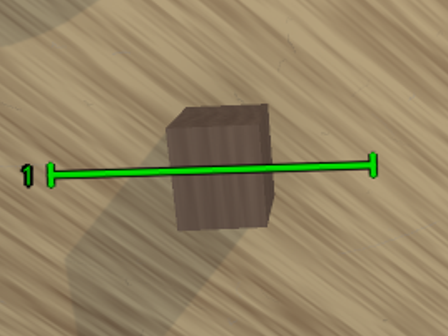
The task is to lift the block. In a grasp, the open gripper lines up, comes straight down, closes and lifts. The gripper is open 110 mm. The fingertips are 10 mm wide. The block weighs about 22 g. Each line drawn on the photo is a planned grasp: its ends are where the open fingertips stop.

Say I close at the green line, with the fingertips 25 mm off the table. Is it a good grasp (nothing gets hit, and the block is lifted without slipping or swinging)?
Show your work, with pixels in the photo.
Open fingertips: (50, 175) and (373, 165)
Way in: clear.
The fingers overlap it by 11 mm from their tips.
Width at the pads: 29 mm
Once gripped, the pads press on it head-on.
Weight: about 22 g
Center of mass: (224, 164), 0 mm horizontally from the middle of where it's gripped
The pads can hold that.
Answer: Yes.
